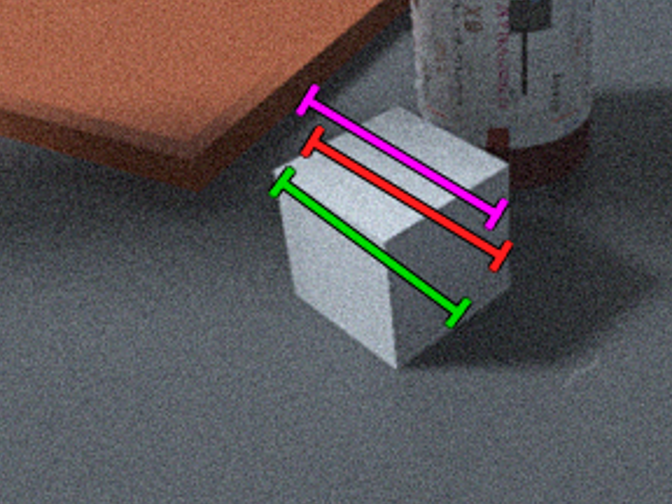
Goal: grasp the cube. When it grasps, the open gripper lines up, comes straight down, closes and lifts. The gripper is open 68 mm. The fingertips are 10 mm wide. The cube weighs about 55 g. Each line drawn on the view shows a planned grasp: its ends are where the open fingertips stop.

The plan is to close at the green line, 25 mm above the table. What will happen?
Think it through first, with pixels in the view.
Open fingertips: [281, 182] and [458, 312]
Way in: clear.
The fingers overlap it by 14 mm from their tips.
Width at the pads: 40 mm
Once gripped, the pads press on it head-on.
Weight: about 55 g
Center of mass: [397, 232], 12 mm horizontally from the middle of where it's gripped
The pads can hold that.
Answer: It's held firmly, and lifts cleanly.
